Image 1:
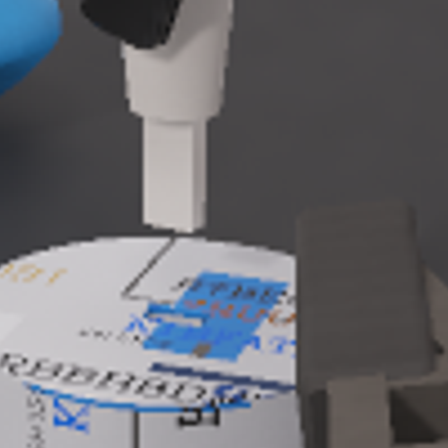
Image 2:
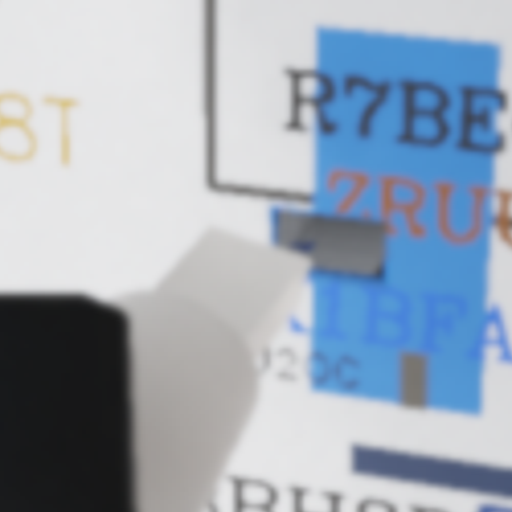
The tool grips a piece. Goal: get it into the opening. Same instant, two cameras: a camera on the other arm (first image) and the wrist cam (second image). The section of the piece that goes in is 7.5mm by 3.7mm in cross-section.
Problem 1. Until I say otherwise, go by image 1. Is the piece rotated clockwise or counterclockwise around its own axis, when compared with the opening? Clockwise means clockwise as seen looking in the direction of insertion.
clockwise
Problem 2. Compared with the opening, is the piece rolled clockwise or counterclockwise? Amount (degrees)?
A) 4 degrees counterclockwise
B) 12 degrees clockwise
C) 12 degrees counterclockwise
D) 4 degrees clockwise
B
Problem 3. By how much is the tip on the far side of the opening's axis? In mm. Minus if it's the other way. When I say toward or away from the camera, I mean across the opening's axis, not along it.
3.9
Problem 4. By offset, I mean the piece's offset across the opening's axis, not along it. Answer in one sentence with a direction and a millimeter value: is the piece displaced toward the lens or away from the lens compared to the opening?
It is displaced 3.9 mm away from the lens.
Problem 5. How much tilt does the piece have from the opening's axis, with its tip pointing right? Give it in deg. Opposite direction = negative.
1
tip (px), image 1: (174, 224)
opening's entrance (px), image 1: (175, 314)
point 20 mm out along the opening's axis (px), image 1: (179, 178)
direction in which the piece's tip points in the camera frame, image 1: [-0.01, 0.93, 0.38]
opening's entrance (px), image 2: (328, 246)
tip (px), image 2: (255, 264)
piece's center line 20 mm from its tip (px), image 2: (149, 390)
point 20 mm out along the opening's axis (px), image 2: (240, 363)
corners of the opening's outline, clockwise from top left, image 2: (272, 209), (385, 223), (383, 284), (271, 269)
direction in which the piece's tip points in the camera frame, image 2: [0.41, -0.47, 0.78]
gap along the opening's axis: 11.9 mm
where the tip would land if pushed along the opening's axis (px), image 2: (307, 199)
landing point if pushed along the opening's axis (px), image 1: (172, 303)
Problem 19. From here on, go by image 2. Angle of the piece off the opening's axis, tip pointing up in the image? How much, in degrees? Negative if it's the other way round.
0
